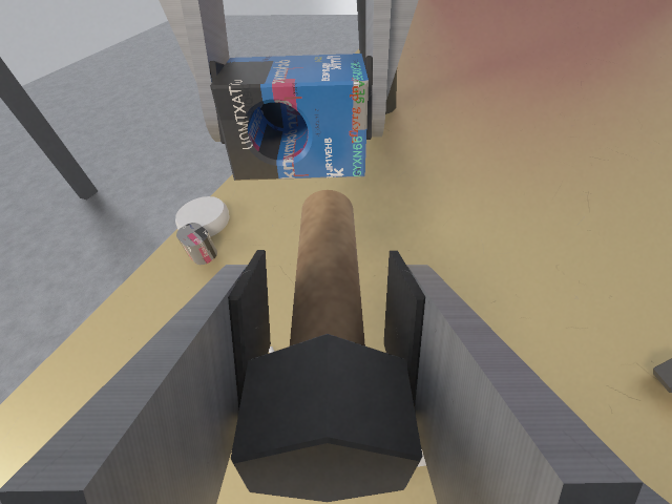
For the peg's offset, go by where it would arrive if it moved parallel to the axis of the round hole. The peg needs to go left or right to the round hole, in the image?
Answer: Left

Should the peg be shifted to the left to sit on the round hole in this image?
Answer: Yes

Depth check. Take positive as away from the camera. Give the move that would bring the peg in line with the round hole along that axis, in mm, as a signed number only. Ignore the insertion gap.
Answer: -11
